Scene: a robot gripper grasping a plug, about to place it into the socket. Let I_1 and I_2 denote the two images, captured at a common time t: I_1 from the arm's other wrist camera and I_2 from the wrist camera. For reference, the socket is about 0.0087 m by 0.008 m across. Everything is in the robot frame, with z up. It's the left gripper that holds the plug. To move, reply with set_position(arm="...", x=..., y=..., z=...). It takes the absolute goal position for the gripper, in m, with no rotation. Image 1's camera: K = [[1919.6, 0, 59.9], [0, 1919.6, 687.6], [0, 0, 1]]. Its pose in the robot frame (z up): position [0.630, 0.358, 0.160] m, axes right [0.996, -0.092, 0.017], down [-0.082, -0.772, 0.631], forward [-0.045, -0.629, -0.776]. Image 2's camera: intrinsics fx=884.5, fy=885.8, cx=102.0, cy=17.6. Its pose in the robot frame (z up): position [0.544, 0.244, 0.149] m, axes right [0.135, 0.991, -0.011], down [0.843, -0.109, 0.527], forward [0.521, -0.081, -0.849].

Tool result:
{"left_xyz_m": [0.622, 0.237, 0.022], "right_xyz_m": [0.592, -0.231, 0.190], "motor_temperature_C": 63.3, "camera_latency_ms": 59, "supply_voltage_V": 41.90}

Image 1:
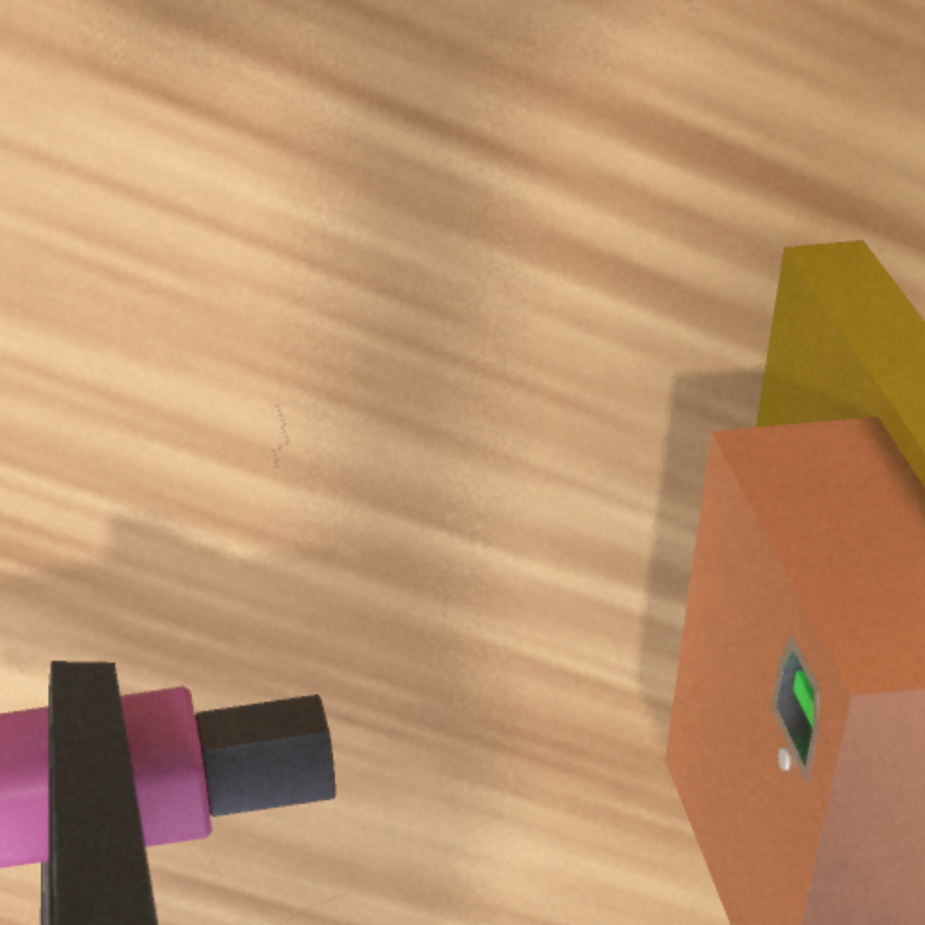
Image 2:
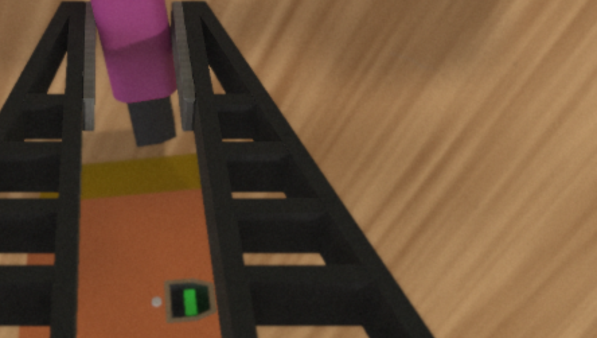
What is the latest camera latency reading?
59 ms
